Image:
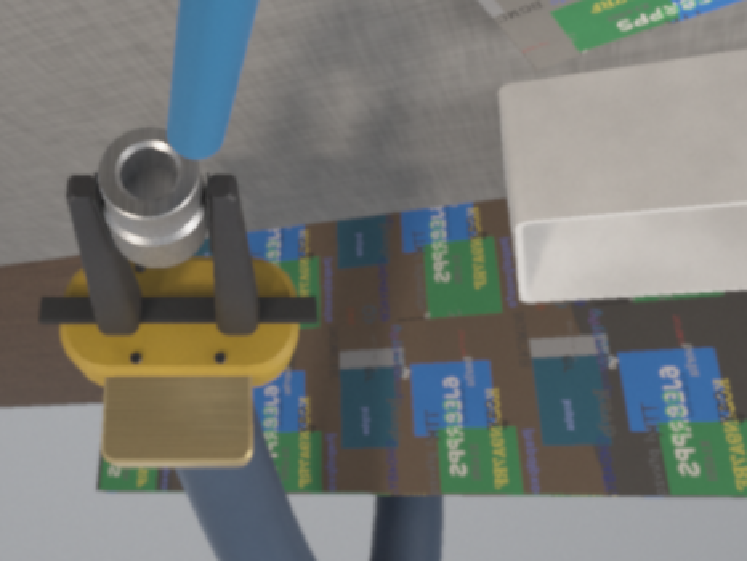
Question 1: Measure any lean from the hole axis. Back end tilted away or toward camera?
toward

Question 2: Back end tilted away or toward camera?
toward

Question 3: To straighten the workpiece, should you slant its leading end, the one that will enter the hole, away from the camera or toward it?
toward

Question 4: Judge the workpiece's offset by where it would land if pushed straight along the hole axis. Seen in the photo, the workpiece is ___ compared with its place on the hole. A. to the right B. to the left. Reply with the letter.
A

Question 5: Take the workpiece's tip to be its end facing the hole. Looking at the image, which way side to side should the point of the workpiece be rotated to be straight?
Right

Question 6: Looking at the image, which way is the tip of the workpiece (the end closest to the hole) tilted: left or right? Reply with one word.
left
